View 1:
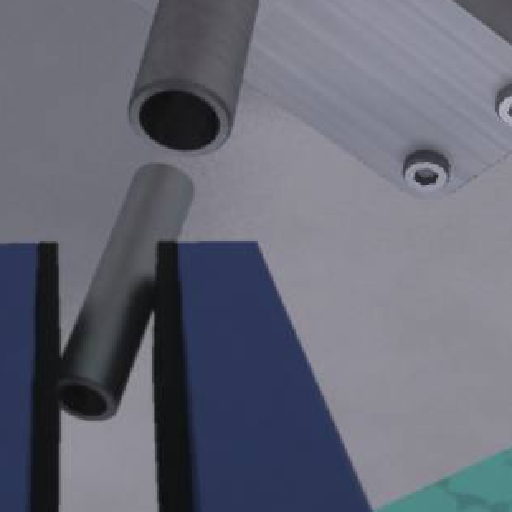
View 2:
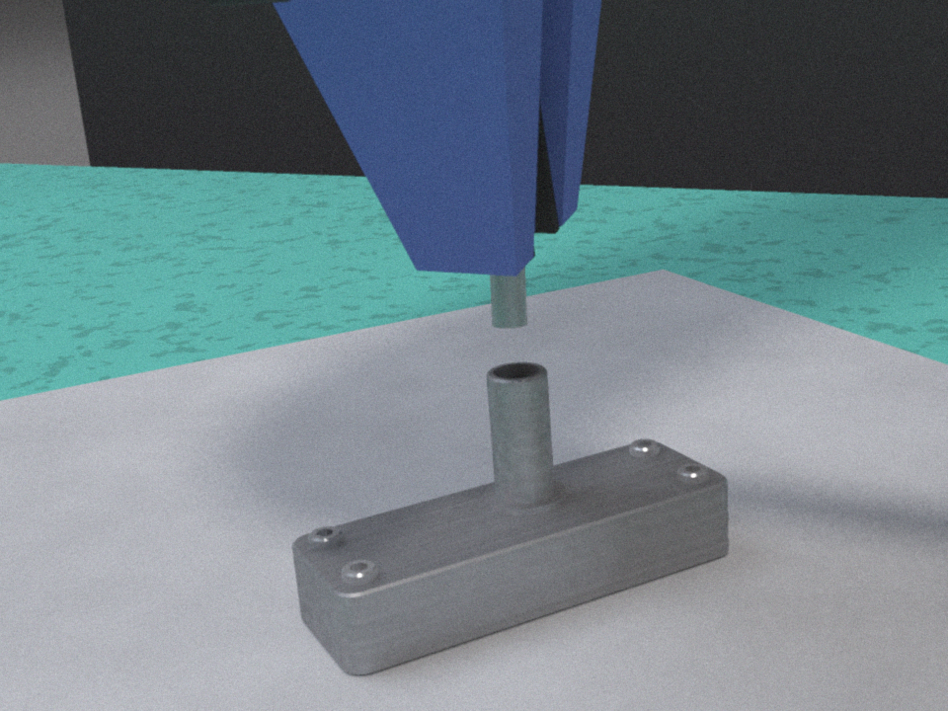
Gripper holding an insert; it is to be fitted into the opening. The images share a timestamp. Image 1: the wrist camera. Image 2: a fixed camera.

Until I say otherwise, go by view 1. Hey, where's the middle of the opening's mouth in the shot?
(179, 121)

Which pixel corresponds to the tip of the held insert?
(164, 185)

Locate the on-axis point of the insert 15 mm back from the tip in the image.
(119, 302)

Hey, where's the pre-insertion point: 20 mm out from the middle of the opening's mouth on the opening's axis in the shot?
(141, 270)

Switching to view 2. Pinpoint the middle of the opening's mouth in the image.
(516, 370)

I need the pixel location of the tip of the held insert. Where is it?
(509, 324)

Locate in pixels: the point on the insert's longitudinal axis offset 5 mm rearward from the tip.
(508, 296)

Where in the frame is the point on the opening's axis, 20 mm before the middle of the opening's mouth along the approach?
(508, 259)

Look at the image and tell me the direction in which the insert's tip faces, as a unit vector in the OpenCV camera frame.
[0.05, 0.97, 0.22]

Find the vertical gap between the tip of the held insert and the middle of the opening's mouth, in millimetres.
8.4

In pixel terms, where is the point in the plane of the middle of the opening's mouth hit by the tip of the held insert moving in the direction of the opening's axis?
(512, 370)

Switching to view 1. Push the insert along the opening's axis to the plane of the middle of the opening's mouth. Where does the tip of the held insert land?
(179, 126)

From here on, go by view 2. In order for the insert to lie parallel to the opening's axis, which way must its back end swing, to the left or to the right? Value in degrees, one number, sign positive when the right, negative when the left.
-2

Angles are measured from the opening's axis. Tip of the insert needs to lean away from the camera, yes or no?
Yes

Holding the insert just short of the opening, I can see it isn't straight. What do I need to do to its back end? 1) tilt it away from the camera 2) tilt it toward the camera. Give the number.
2
